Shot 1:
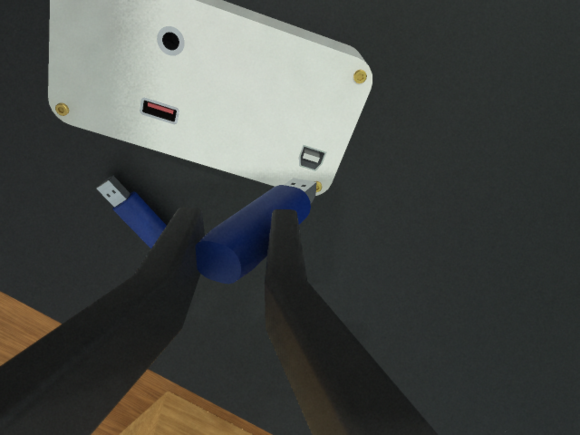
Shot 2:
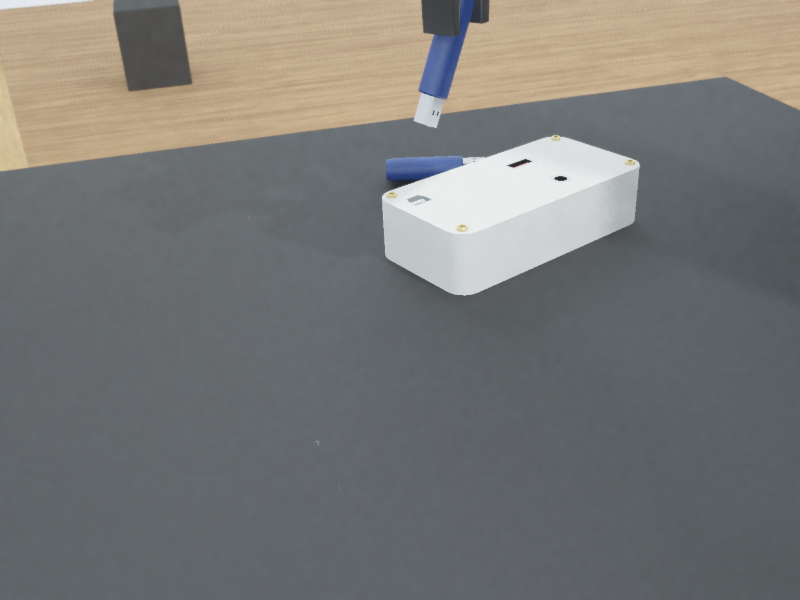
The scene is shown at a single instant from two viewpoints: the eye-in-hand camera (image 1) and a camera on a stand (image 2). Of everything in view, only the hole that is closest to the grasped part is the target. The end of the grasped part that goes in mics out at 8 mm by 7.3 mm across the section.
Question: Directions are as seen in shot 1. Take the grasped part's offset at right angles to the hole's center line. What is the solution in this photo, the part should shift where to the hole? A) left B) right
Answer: B
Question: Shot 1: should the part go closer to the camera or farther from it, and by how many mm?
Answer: farther from the camera, 3 mm
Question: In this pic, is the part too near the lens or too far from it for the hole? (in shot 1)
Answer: Too near
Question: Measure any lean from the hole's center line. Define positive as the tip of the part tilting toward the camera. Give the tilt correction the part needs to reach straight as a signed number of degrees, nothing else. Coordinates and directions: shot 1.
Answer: 9
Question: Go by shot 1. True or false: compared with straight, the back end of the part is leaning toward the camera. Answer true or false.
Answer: true
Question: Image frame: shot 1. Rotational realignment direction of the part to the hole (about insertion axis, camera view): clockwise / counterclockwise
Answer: clockwise
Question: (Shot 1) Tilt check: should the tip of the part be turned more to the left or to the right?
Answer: left
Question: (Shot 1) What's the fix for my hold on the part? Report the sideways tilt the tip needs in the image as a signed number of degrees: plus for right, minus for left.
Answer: -22°
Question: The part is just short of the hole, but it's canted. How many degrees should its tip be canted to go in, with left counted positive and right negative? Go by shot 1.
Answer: +22°
